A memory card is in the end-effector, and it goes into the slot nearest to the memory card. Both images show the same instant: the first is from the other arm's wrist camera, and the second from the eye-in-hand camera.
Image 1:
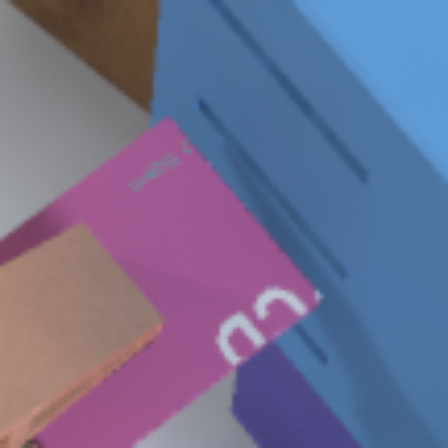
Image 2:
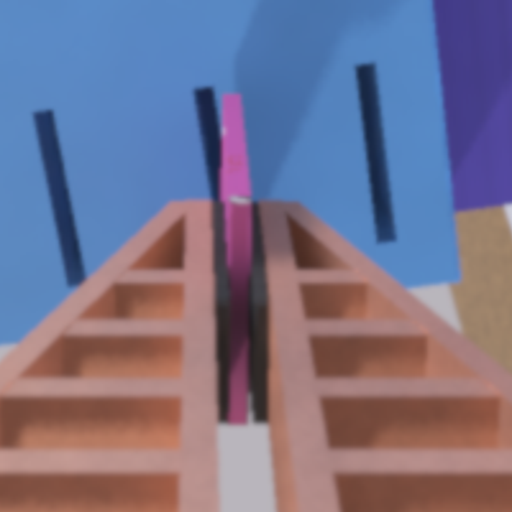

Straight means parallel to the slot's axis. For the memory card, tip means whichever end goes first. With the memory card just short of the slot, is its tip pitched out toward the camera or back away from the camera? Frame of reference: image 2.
Back away from the camera

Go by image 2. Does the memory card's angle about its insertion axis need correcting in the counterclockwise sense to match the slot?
Yes.

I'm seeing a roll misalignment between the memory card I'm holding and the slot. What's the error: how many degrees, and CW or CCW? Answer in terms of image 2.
9° CW

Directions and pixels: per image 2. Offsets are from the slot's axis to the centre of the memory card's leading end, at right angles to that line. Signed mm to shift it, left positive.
1.5 mm
